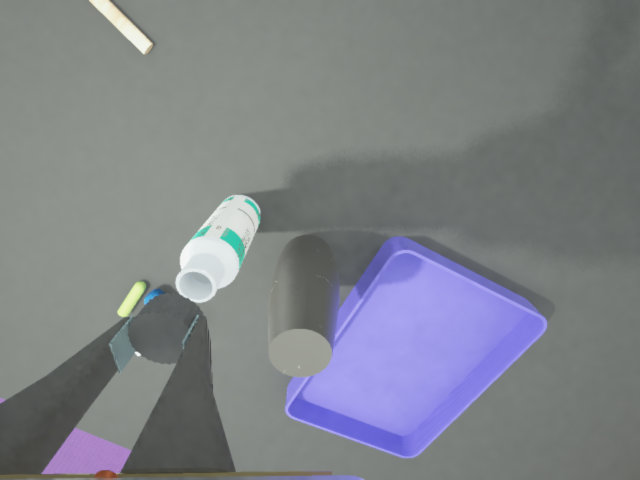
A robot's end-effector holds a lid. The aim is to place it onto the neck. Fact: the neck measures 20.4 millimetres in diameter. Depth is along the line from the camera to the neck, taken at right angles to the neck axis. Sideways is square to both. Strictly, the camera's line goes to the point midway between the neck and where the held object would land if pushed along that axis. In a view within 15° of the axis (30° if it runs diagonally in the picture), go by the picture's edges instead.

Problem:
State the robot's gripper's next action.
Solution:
It's lined up and straight, so push it straight on.
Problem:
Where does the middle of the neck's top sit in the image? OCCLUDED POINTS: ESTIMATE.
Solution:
(195, 286)
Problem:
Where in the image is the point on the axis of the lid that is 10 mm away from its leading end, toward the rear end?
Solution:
(164, 334)
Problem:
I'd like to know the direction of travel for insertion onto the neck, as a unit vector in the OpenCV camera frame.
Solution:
[0.00, -0.42, 0.91]
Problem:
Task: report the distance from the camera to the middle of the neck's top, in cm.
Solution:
18.0 cm
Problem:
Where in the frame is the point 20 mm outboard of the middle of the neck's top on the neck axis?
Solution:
(180, 310)
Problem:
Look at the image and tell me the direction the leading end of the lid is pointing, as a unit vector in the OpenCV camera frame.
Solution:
[0.00, -0.41, 0.91]
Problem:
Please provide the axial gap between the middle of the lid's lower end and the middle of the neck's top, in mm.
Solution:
25.8 mm
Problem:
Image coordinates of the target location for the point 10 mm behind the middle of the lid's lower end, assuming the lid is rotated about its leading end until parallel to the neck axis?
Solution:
(164, 334)
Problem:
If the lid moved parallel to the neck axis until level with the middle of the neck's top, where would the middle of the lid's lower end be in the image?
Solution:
(195, 286)
